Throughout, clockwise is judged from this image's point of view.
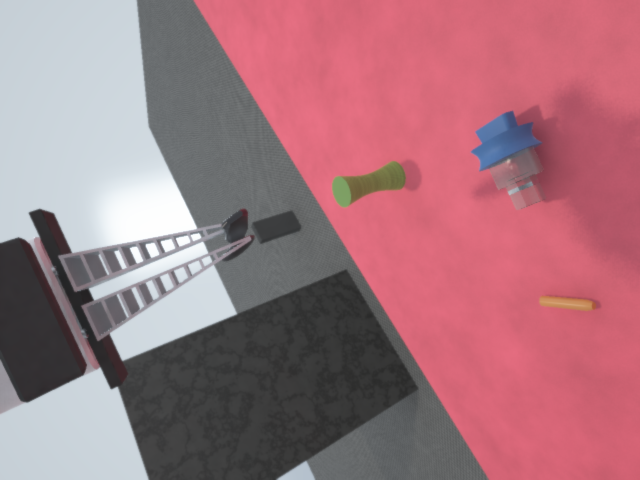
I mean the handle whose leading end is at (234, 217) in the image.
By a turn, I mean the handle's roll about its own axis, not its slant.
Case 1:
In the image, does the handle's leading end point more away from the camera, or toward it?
Toward
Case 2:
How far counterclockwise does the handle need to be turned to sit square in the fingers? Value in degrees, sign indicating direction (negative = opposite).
-14
